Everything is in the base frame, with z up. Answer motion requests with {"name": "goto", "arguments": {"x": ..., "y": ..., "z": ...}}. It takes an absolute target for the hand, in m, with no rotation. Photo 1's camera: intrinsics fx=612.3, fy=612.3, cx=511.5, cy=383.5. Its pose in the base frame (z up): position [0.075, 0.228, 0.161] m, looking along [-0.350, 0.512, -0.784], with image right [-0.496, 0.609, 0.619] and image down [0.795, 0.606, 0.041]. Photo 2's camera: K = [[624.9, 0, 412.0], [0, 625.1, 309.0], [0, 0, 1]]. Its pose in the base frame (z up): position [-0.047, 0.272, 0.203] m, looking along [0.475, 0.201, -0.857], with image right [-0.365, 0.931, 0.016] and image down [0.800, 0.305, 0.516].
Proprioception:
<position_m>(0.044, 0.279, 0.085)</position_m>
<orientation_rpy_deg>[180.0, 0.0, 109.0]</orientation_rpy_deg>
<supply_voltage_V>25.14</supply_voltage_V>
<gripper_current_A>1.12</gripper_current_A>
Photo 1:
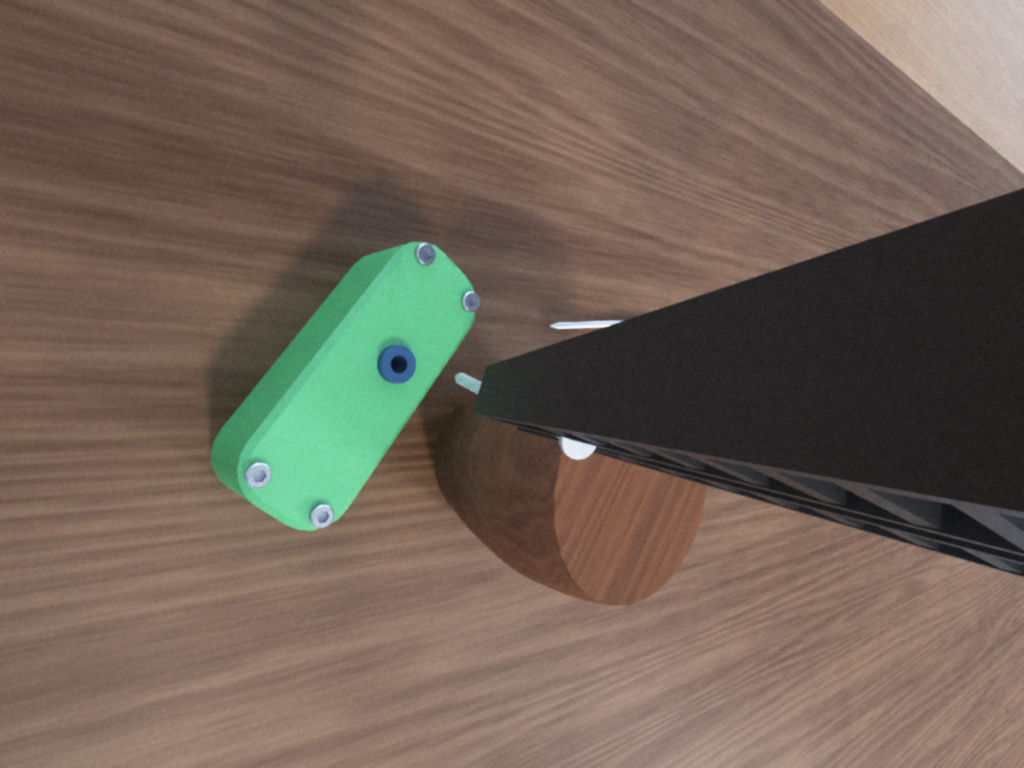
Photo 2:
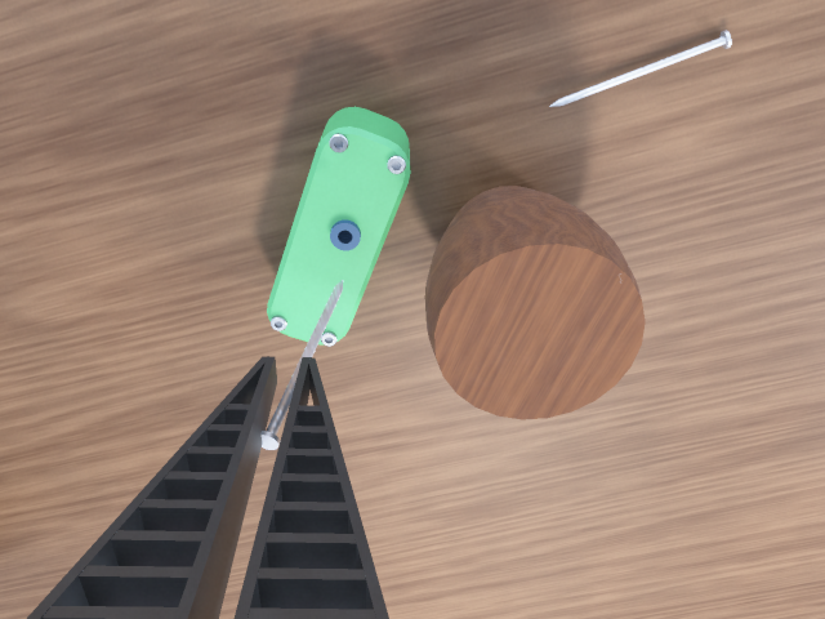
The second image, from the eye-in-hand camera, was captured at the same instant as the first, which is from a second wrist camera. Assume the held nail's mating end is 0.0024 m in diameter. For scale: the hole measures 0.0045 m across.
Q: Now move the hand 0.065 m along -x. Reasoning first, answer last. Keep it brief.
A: Now at (0.044, 0.279, 0.085)
Move by (-0.065, 0.000, 0.000)
x: 0.044 - 0.065 = -0.021
y: 0.279 + 0.000 = 0.279
z: 0.085 + 0.000 = 0.085
=> {"name": "goto", "arguments": {"x": -0.021, "y": 0.279, "z": 0.085}}

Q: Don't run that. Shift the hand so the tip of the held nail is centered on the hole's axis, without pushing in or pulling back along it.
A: {"name": "goto", "arguments": {"x": 0.043, "y": 0.277, "z": 0.085}}
